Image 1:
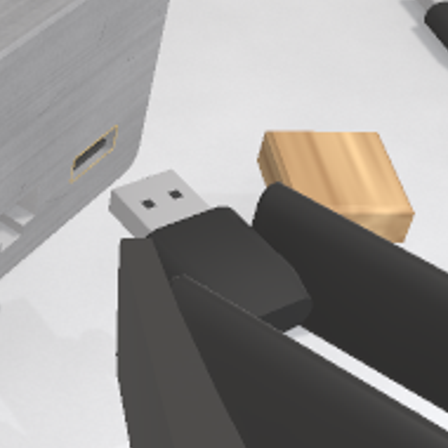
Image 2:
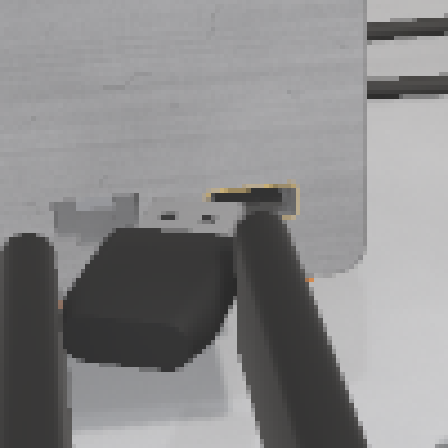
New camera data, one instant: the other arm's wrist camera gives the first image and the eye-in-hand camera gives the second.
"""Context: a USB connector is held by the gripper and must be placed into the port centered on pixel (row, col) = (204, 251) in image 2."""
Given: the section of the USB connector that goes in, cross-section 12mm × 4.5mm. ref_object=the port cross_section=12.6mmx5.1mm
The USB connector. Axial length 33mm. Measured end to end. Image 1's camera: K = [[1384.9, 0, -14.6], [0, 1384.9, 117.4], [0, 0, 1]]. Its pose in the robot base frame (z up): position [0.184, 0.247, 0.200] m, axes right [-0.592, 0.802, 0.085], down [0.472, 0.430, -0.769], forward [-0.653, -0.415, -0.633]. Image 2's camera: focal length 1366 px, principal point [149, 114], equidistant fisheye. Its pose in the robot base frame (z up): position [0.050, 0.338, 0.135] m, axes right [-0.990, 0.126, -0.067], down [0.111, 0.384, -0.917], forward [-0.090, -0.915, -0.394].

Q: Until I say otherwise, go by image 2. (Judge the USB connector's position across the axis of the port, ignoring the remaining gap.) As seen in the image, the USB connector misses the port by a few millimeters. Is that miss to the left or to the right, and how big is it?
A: To the left, 7.1 mm
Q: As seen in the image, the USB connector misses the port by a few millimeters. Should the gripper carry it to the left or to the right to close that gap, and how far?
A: To the right, 7.1 mm
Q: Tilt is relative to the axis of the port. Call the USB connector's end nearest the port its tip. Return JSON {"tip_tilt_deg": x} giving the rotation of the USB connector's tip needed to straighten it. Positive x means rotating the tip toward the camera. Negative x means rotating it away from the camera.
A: {"tip_tilt_deg": 6.7}
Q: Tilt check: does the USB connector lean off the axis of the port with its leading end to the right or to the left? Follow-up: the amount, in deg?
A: right, 20.3 deg
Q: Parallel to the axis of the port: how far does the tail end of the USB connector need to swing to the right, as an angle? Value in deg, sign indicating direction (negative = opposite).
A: 20.3
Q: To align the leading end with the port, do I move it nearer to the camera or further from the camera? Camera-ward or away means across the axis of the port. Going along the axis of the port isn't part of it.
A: further
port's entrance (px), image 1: [94, 153]
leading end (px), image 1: [139, 188]
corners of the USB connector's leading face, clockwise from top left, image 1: [110, 188], [171, 167], [167, 188], [107, 209]
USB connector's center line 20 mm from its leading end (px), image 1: [215, 266]
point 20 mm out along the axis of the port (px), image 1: [191, 209]
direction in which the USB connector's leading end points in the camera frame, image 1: [-0.50, -0.56, 0.66]
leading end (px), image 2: [200, 214]
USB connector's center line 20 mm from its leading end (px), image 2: [158, 286]
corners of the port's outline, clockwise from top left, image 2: [207, 193], [294, 184], [295, 216], [209, 224]
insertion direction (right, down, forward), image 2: [-0.08, -0.39, 0.92]
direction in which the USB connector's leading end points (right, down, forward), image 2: [0.29, -0.36, 0.89]
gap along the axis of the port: 14.2 mm
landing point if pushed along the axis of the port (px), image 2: [188, 168]
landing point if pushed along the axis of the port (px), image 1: [69, 148]
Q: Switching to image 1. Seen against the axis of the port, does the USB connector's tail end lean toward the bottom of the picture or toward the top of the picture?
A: down
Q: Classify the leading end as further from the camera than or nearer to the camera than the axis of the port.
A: nearer
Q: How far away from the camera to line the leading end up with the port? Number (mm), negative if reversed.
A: 10.9
